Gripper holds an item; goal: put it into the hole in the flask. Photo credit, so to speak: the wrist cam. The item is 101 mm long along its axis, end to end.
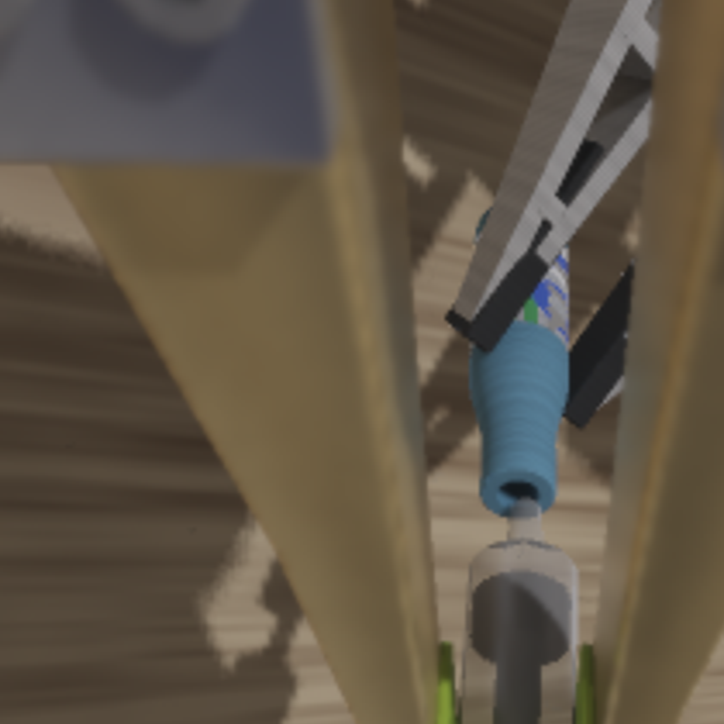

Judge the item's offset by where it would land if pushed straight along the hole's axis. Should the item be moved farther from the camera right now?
No

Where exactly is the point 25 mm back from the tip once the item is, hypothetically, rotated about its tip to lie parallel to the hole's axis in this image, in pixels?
(525, 664)

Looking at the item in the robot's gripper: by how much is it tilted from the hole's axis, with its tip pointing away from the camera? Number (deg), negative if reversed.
0.1

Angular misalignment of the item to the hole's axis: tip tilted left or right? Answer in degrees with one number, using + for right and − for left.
1.7

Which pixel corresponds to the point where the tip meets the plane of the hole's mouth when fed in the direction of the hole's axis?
(525, 507)

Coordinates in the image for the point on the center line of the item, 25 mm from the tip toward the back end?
(519, 664)

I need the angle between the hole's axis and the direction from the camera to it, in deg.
47.7°

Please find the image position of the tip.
(525, 509)
